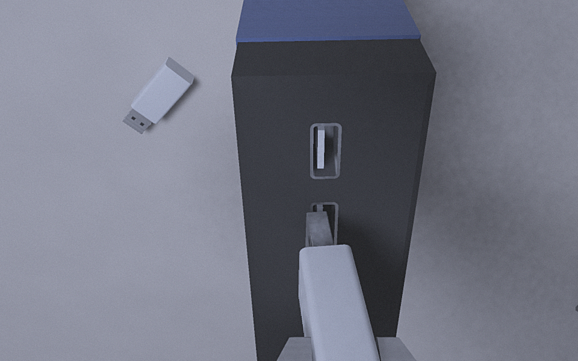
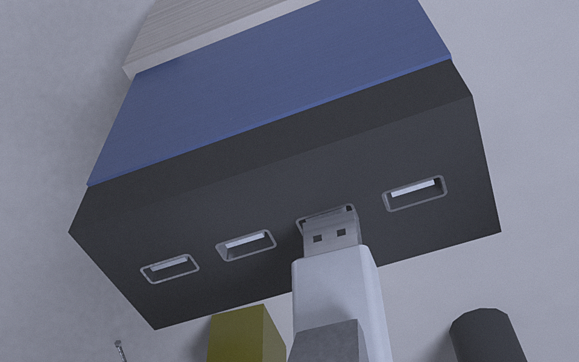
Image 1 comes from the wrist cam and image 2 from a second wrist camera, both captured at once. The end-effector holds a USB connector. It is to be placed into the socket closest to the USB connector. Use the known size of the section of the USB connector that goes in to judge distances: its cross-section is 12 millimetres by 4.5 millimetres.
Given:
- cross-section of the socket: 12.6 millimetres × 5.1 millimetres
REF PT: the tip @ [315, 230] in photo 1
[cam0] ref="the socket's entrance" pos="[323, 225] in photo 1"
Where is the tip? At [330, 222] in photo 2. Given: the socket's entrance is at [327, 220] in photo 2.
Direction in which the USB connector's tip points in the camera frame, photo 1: [-0.10, -0.63, 0.77]
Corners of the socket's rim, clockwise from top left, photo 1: [312, 204], [335, 204], [333, 245], [312, 245]
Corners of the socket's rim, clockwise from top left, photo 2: [297, 220], [350, 204], [356, 220], [305, 236]
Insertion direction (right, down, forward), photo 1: [0.00, -0.59, 0.80]
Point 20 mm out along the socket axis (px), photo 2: [335, 286]
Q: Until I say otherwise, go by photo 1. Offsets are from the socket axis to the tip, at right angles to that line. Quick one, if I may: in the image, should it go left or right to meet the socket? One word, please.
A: right
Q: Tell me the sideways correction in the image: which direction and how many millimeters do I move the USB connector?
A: Right, 2 mm
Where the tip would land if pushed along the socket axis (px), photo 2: [329, 212]
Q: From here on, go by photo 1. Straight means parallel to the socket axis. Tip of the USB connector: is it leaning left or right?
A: Left.
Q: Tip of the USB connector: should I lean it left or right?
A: Right.
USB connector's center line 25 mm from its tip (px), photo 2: [340, 320]
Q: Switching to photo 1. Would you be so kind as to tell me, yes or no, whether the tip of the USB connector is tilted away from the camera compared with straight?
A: No
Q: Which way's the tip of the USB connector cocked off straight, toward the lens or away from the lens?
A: Toward
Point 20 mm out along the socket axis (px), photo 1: [328, 290]
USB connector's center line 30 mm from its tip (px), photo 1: [338, 345]
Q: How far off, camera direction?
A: 1 mm too close to the camera.
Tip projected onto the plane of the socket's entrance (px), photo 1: [315, 221]
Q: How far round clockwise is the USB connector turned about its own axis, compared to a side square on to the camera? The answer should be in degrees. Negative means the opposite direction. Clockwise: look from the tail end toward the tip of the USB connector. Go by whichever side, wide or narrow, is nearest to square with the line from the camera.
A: 10
